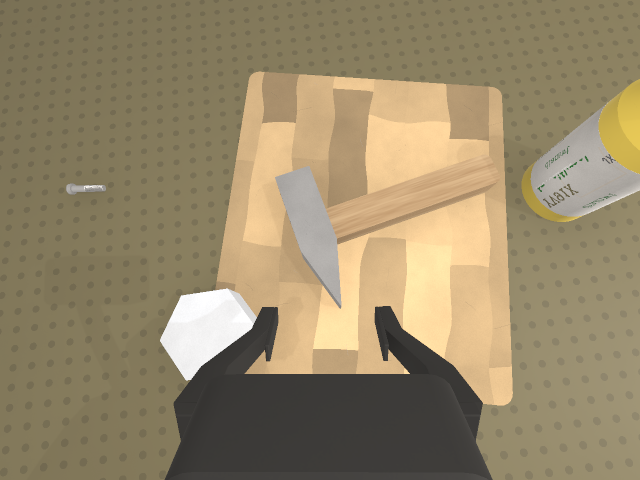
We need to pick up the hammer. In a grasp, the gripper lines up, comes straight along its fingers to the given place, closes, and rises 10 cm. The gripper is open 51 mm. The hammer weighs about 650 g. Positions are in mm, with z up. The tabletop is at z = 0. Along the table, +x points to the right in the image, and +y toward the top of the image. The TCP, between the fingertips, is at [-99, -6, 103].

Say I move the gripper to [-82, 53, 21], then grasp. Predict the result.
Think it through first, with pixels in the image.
Open fingertips: [314, 241] and [379, 241]
Their height above the table: 21 mm
Way in: a finger hits the hammer at [311, 252].
Answer: A finger hits the hammer on the way in.
